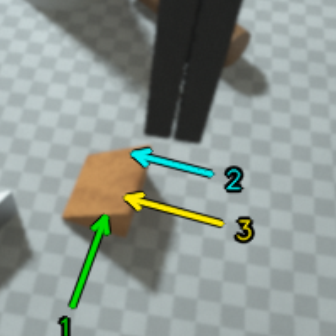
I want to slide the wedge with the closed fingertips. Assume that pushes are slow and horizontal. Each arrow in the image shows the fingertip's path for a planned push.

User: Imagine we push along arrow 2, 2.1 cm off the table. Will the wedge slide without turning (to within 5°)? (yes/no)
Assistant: no
